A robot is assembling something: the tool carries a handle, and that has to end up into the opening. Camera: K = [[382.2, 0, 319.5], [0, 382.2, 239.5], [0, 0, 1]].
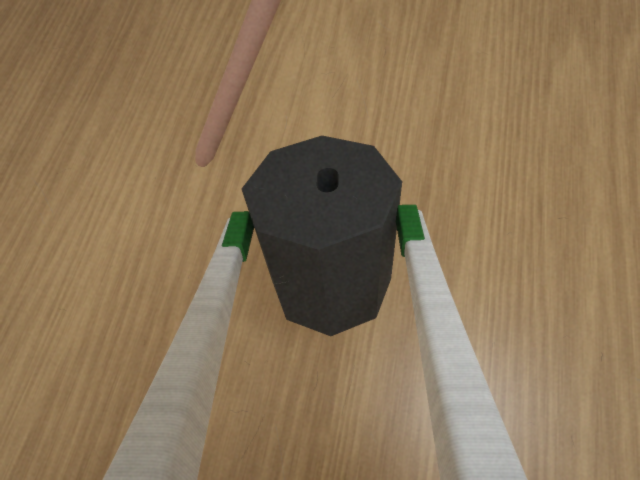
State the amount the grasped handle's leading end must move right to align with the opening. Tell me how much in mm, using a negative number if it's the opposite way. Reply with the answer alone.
32.6

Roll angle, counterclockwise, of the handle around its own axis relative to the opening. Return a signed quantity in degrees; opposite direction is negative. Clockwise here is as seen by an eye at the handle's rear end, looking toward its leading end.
1

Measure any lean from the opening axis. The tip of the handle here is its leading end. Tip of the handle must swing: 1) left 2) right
2

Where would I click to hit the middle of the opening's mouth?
[327, 179]

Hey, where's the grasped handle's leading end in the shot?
[201, 160]

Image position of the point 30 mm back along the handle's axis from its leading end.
[240, 62]

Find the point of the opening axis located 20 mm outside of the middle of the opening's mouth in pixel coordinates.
[322, 119]

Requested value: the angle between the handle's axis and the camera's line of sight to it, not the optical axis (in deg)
50°

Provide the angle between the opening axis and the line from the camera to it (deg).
48°

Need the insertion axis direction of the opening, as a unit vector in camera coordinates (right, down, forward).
[0.08, 0.62, 0.78]

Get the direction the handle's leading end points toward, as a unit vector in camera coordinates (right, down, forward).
[-0.49, 0.58, 0.65]

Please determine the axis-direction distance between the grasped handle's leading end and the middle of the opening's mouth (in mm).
10.4 mm

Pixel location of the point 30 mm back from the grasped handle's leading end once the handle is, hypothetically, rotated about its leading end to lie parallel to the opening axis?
[155, 48]

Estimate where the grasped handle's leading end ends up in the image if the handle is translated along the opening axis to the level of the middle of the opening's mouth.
[213, 187]
